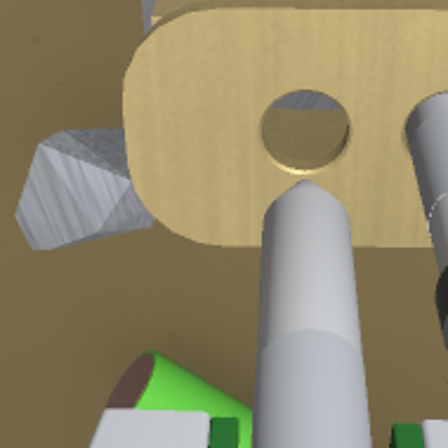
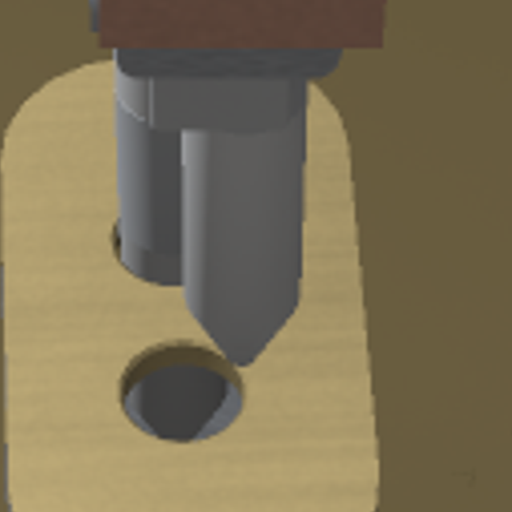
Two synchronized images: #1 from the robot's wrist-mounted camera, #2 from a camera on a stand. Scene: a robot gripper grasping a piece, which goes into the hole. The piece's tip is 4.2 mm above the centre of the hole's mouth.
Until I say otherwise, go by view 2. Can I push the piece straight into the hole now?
No. Move the piece 5 mm left. Then guide it straight in.
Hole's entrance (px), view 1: (305, 133)
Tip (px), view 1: (305, 187)
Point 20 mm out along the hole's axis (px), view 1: (309, 225)
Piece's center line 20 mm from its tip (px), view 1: (307, 291)
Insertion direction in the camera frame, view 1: [-0.02, -0.53, 0.85]
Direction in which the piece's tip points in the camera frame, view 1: [-0.01, -0.53, 0.85]
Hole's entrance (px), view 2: (183, 390)
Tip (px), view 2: (241, 355)
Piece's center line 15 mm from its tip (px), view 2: (242, 236)
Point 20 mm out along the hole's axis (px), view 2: (181, 231)
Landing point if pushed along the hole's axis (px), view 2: (241, 387)
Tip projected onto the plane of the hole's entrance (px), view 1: (304, 170)
